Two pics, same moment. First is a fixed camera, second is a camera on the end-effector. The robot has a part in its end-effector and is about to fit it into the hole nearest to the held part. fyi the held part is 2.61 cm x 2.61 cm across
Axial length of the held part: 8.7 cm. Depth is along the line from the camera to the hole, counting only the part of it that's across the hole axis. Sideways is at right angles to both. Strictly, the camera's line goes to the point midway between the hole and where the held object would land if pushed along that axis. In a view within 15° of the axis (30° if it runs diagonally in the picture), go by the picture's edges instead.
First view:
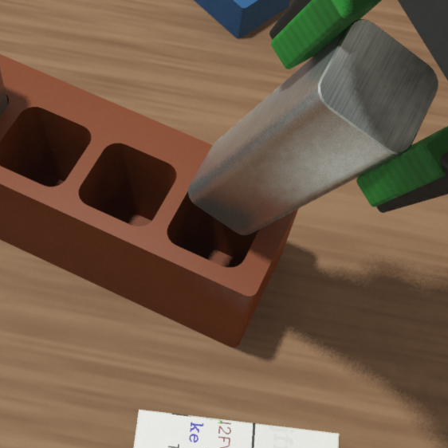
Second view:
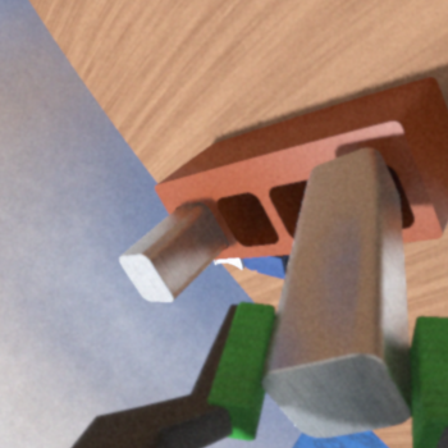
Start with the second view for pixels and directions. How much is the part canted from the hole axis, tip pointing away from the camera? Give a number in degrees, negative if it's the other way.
13.6

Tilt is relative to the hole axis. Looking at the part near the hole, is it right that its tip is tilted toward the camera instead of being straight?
No

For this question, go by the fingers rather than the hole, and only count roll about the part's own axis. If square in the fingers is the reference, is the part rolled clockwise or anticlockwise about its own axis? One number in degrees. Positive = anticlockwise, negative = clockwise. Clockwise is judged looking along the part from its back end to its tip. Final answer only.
26.2

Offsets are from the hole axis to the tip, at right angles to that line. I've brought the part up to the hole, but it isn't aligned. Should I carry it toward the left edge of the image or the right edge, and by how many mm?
The right edge, 7.9 mm

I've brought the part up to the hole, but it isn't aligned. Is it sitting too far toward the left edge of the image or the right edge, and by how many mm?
The left edge, 7.9 mm

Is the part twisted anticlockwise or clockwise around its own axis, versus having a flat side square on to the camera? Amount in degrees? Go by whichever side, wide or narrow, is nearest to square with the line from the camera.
26.2° anticlockwise

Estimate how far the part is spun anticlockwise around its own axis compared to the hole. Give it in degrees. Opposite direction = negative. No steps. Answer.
-1.3

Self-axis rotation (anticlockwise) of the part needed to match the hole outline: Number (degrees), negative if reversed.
1.3

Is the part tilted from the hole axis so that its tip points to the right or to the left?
Left

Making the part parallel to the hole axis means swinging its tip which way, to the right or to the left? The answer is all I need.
Right

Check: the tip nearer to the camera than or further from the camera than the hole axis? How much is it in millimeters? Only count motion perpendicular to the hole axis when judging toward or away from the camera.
6.6 mm nearer

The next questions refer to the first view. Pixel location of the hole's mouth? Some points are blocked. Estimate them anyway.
(216, 222)

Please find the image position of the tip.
(233, 187)

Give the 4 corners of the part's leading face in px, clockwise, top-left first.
(219, 133), (282, 178), (248, 241), (182, 196)

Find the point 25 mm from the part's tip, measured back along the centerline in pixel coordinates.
(266, 164)

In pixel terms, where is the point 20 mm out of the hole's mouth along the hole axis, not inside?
(222, 191)

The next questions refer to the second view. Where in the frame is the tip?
(355, 187)

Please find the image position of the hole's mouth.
(373, 200)

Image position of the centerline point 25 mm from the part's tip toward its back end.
(352, 229)

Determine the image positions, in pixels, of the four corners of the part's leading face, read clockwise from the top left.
(304, 169), (376, 142), (403, 206), (335, 228)

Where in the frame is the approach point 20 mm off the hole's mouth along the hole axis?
(351, 232)

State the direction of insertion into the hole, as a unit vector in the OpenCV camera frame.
[0.45, -0.49, 0.75]

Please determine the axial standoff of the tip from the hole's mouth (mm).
8.3

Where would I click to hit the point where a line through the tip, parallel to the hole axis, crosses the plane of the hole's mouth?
(364, 176)

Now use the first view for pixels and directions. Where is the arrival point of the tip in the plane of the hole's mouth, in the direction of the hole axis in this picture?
(231, 199)

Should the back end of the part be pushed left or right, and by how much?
Left, 18.5°

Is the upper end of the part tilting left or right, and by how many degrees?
Right, 18.5 degrees
